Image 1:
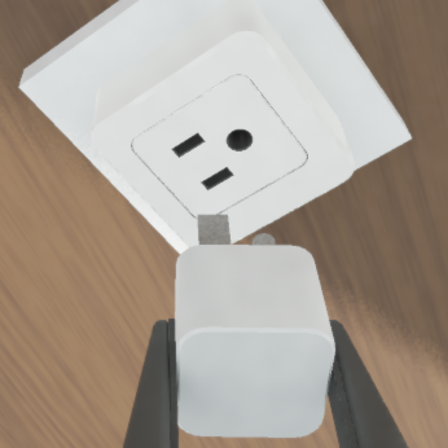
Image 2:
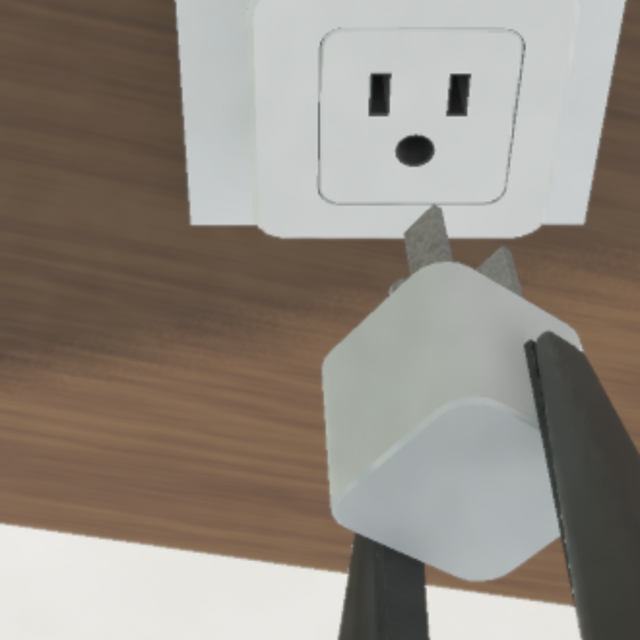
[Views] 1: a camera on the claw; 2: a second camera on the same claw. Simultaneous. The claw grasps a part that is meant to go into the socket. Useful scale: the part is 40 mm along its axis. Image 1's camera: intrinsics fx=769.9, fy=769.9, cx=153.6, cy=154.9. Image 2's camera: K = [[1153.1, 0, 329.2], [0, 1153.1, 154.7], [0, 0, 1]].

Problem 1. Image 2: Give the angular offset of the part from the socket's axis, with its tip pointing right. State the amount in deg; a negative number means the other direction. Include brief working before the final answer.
Tip at (432, 262)
30 mm back along its center line: (464, 430)
If it were straight, that would be at (456, 428)
The difference has a component of 7.5 px right
At about 8.44 px/mm, that's 7.5 / 8.44 = 0.9 mm
Its rear end leans asin(0.9 / 30) = 2° that way, so its tip points left
So: -2
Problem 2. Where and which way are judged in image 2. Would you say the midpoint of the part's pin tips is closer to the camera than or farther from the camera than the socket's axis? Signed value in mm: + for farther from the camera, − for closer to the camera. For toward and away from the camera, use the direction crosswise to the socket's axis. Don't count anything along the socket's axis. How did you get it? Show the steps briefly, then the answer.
Image 2: tip at (432, 262), socket at (417, 121)
Image 1: tip at (235, 240), socket at (219, 152)
Let g be the gap along the axis, d the offset away from image 2's camera, and s the offset to the right in image 2
s ≈ -0.8 mm
In image 2 it looks 19.8 mm out along the axis: 0.56 g + 0.83 d = 19.8
In image 1 it looks 19.0 mm out along the axis: 0.56 g - 0.52 d - 0.64 s = 19.0
Solving: g = 33.9 mm, d = 1.0 mm
So: 1.0
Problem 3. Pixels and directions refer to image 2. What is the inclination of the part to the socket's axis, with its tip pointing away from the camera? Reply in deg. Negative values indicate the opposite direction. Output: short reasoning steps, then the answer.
If it were straight, the part would be seen about 41° from end-on
It's seen about 42° from end-on
Its rear end leans 42 - 41 = 1° farther from the camera, so its tip points closer to the camera
So: -1
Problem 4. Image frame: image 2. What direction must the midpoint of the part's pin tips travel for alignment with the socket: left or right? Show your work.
Tip at (432, 262), socket at (417, 121)
Gap along the axis ≈ 34.1 mm
Pushed straight in, it lands at (413, 126)
Its miss has a component of 4.8 px left
Scale that way ≈ 6.13 px/mm
Offset = 4.8 / 6.13 = 0.8 mm
So: Right
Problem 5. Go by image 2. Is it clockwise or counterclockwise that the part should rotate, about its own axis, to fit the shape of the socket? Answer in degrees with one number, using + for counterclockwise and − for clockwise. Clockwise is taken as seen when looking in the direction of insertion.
37
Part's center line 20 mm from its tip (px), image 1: (243, 305)
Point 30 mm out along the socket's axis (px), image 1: (228, 228)
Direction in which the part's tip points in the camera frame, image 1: [0.02, -0.53, 0.85]
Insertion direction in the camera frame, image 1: [0.01, -0.56, 0.83]
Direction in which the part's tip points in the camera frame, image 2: [-0.05, -0.59, 0.81]
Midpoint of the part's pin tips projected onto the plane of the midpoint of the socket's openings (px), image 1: (224, 151)
